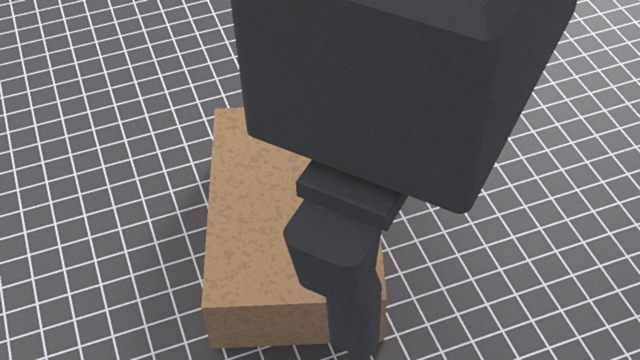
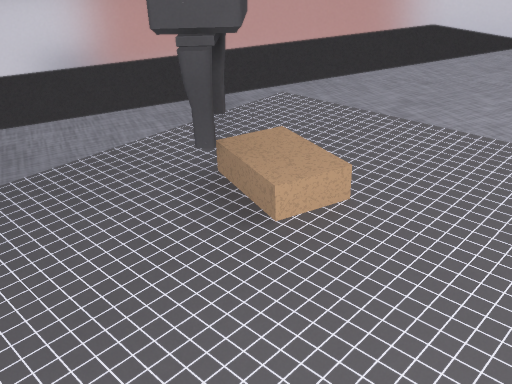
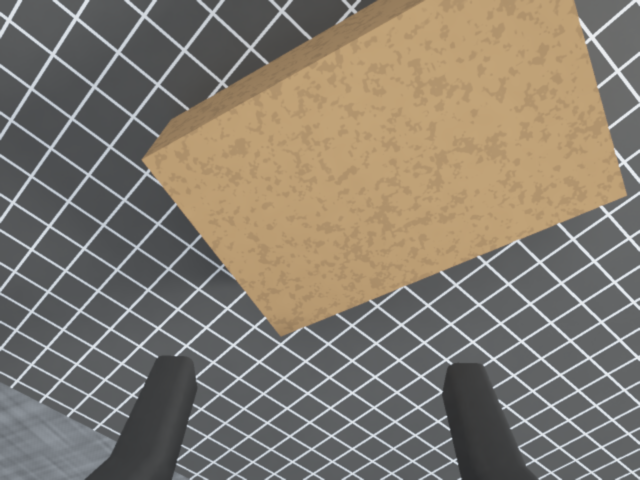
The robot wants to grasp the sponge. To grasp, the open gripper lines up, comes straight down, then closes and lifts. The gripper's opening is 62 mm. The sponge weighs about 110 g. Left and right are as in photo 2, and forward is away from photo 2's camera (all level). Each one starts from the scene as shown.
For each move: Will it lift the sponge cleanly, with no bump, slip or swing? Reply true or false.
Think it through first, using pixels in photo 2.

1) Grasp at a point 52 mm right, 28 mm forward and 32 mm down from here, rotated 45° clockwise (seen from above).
Open fingertips: [252, 163] and [307, 141]
Their height above the table: 7 mm
Way in: a finger hits the sponge at [244, 139].
Answer: false

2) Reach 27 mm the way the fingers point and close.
Open fingertips: [209, 179] and [218, 146]
Their height above the table: 12 mm
Way in: clear.
The fingers overlap it by 13 mm from their tips.
They meet a corner or a slope.
That's too steep for friction to hold.
Answer: false
